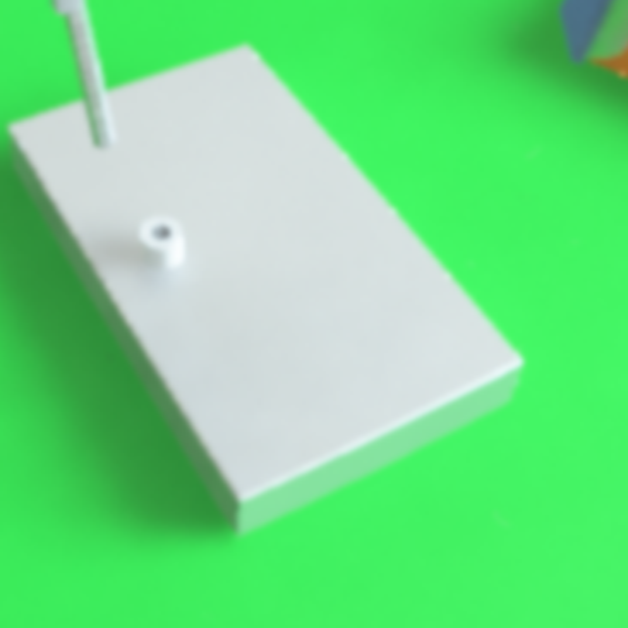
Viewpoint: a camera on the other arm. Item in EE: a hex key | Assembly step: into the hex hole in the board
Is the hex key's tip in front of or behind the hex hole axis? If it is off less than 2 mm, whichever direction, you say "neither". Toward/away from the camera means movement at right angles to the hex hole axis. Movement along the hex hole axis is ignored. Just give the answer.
Behind

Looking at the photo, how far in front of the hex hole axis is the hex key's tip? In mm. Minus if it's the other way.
-18.9
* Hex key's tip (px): (105, 144)
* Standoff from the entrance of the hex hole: 7.9 mm
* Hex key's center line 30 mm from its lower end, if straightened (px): (97, 34)
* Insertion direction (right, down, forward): [0.02, 0.72, 0.70]
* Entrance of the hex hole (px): (161, 232)
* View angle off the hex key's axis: 63.0°
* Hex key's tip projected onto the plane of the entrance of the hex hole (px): (107, 171)
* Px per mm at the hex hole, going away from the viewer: 3.6
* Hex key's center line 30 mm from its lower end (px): (75, 16)

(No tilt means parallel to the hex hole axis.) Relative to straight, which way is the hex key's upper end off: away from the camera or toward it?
Its upper end is off away from the camera.
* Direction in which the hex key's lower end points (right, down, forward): [0.18, 0.86, 0.47]

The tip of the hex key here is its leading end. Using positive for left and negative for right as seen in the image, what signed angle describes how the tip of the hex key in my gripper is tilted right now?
-8.4°

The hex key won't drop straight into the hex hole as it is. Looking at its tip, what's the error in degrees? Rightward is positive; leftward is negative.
+8.4°

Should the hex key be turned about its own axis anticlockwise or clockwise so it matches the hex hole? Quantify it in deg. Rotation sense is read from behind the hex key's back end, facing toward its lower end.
Unclear from this view: somewhere between 17.0° clockwise and 30.0° anticlockwise. A closer look or another angle would help.
